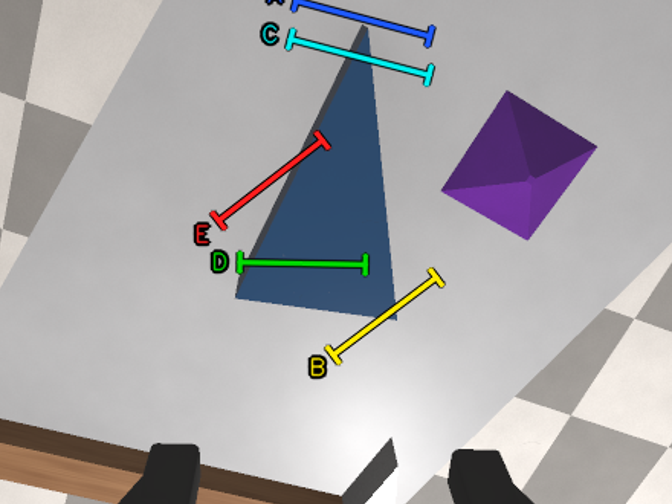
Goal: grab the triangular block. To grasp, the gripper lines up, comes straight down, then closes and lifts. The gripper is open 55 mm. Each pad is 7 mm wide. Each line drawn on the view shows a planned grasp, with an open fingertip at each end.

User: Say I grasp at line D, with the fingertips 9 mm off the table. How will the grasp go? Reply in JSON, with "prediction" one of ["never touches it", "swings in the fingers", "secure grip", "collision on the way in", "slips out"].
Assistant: {"prediction": "collision on the way in"}
